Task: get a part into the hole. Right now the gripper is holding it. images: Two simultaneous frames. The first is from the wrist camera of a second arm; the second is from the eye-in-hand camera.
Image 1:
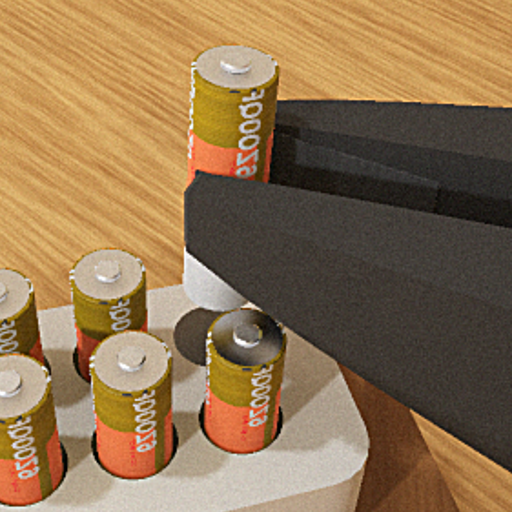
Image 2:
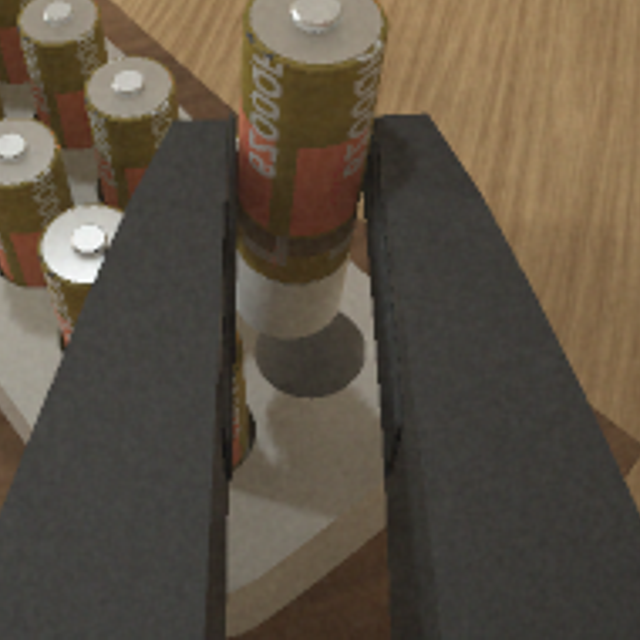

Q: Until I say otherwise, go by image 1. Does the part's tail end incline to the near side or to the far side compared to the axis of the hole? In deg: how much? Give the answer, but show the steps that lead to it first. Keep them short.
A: Lower end at (220, 285)
50 mm back along its center line: (235, 66)
If it were straight, that would be at (229, 75)
The difference has a component of 9.7 px to the far side
At about 3.68 px/mm, that's 9.7 / 3.68 = 2.6 mm
Its tail end leans asin(2.6 / 50) = 3° that way, so its lower end points to the near side
=> Far side, 3°
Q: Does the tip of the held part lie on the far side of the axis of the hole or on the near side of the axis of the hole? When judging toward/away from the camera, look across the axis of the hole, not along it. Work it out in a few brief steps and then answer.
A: Image 1: lower end at (220, 285), hole at (212, 335)
Image 2: lower end at (287, 294), hole at (310, 350)
Let g be the gap along the axis, d the offset away from image 1's camera, and s the offset to the right in image 1
s ≈ 1.1 mm
In image 1 it looks 9.6 mm out along the axis: 0.63 g + 0.78 d = 9.6
In image 2 it looks -3.4 mm across the axis (right is positive): 0.9 d + 0.45 s = -3.4
Solving: g = 20.6 mm, d = -4.3 mm
=> Near side
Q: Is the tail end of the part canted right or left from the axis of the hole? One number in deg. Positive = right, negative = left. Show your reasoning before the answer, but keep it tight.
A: Lower end at (220, 285)
50 mm back along its center line: (235, 66)
If it were straight, that would be at (229, 75)
The difference has a component of 5.9 px right
At about 6.24 px/mm, that's 5.9 / 6.24 = 0.9 mm
Its tail end leans asin(0.9 / 50) = 1° that way, so its lower end points left
=> 1
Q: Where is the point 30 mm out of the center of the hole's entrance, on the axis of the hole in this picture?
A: (216, 235)
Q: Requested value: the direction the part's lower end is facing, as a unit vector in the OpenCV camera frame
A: [-0.06, 0.77, 0.64]
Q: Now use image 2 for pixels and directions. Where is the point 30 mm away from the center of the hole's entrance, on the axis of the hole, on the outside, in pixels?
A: (315, 237)
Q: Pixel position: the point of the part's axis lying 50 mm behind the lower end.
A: (316, 17)
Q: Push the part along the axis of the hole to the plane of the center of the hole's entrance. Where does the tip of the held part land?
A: (286, 365)
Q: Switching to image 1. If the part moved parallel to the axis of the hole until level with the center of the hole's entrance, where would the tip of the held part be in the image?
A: (217, 352)
